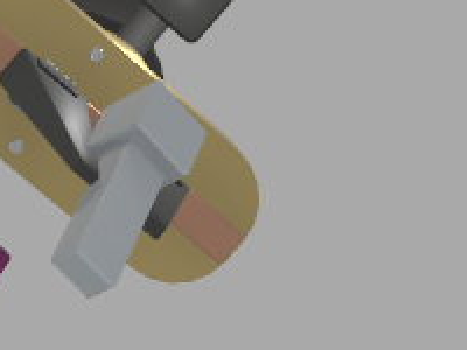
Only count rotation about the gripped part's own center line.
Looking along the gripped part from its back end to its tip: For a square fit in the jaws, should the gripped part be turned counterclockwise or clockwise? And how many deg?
Clockwise, 11 degrees
